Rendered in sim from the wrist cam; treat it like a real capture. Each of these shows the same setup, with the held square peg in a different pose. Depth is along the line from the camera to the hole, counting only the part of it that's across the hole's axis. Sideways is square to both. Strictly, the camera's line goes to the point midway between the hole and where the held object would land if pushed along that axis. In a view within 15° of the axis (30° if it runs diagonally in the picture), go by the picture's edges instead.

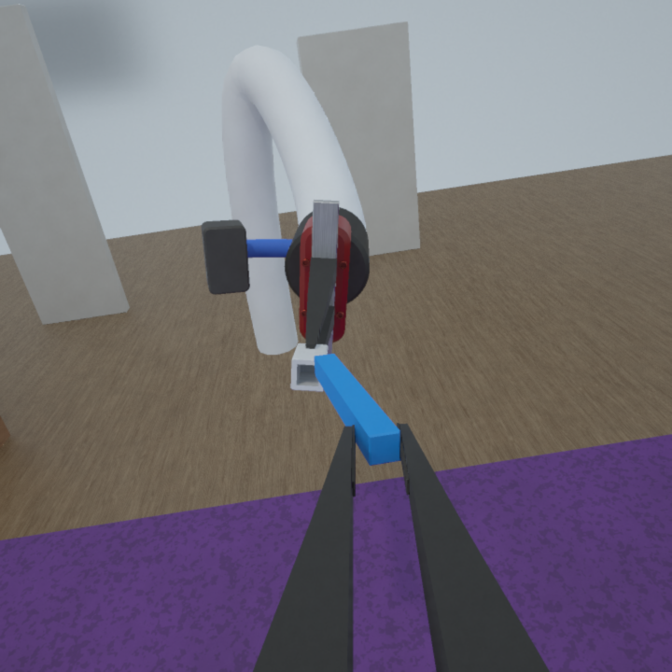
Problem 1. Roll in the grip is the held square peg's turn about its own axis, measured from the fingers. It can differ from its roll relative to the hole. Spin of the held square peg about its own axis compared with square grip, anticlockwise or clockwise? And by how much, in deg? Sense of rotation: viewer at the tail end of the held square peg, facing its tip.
0 degrees
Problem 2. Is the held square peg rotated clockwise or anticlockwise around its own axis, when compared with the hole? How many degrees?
Anticlockwise, 7 degrees
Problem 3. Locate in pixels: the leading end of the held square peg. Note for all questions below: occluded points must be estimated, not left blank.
[324, 364]

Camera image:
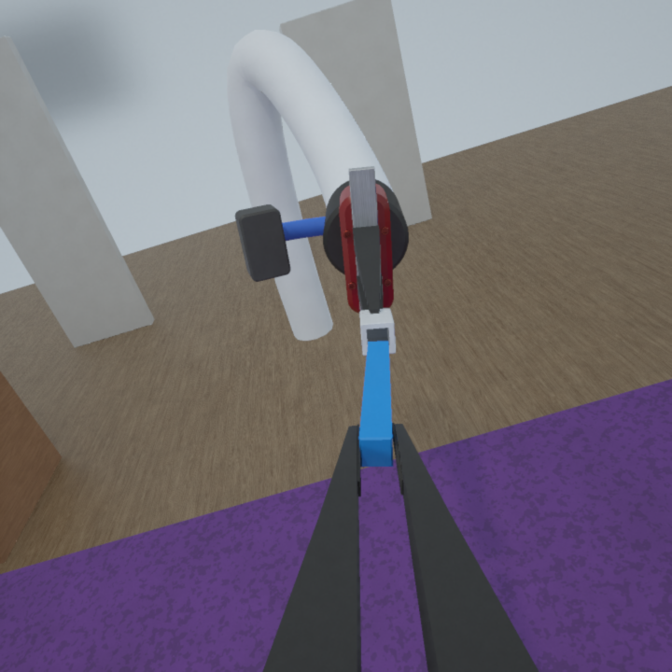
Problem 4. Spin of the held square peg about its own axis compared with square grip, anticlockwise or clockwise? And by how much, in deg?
0 degrees
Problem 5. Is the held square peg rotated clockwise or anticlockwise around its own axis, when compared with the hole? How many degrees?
Clockwise, 2 degrees
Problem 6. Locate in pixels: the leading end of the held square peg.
[378, 350]

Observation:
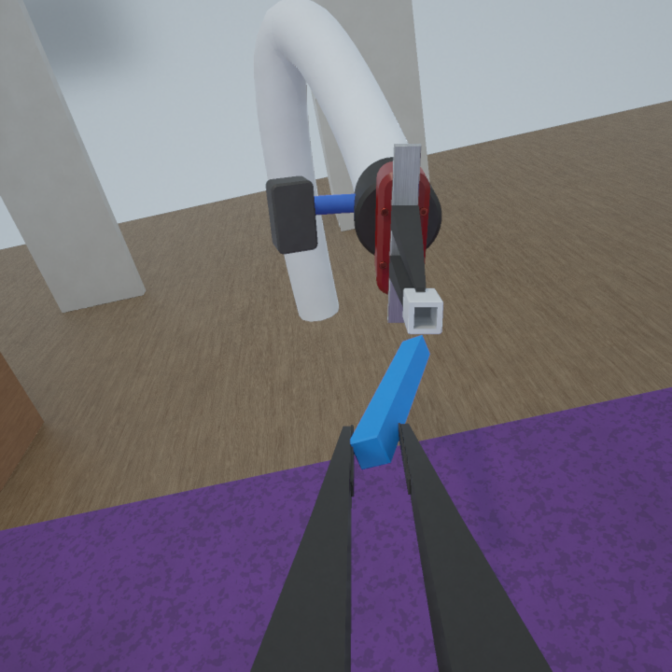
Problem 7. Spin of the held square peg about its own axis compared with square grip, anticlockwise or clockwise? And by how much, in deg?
Anticlockwise, 21 degrees
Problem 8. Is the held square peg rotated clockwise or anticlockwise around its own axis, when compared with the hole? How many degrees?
Anticlockwise, 24 degrees
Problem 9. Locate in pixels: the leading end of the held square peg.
[416, 347]

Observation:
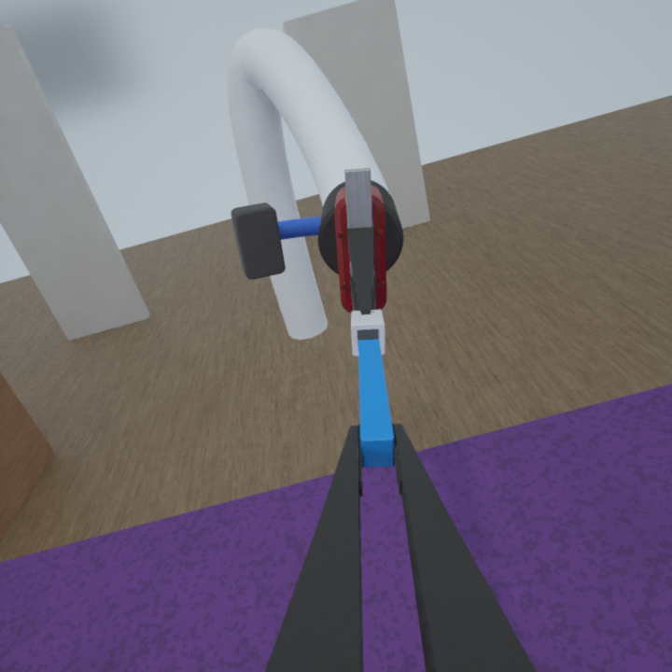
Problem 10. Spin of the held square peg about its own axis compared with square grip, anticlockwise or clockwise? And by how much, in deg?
0 degrees
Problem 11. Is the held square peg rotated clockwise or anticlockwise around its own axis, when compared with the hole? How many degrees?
0 degrees
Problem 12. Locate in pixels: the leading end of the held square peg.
[369, 349]

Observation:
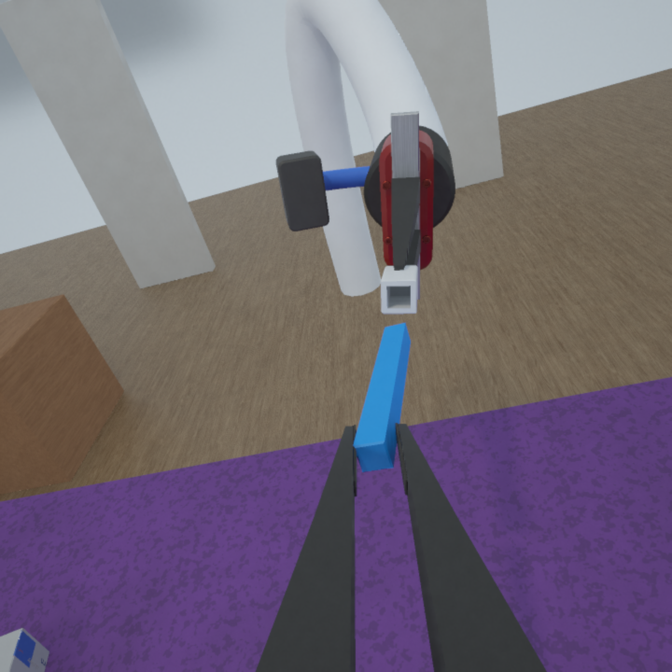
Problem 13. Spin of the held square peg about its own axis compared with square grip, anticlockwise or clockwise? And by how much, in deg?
Anticlockwise, 14 degrees
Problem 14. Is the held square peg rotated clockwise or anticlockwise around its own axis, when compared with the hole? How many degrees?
Anticlockwise, 14 degrees
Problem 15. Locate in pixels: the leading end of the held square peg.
[397, 334]
